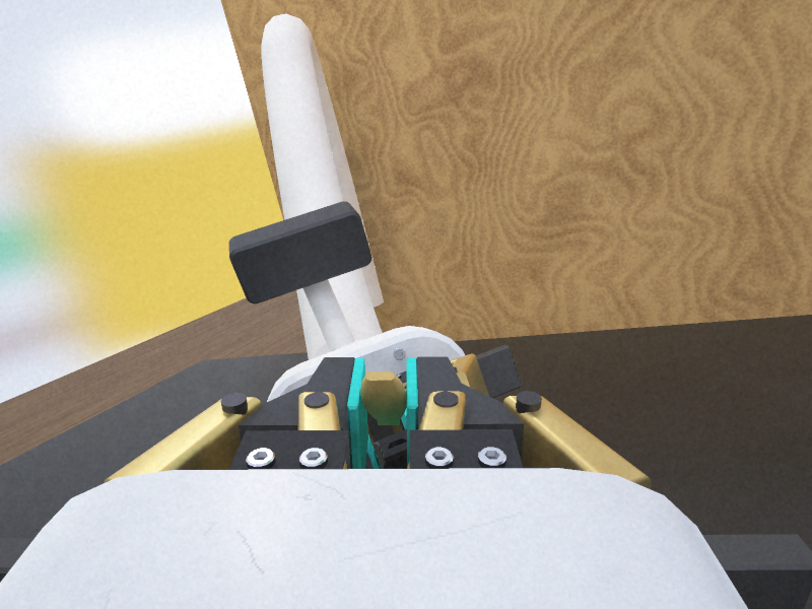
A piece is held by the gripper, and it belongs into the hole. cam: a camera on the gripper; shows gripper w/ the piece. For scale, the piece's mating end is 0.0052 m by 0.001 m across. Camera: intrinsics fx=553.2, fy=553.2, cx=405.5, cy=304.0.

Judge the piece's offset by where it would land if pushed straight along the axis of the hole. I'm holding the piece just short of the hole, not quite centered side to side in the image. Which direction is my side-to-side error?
Leftward.
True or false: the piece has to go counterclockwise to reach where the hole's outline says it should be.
True.
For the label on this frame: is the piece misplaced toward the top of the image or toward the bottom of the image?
Bottom
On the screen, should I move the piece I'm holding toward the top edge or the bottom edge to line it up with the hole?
top
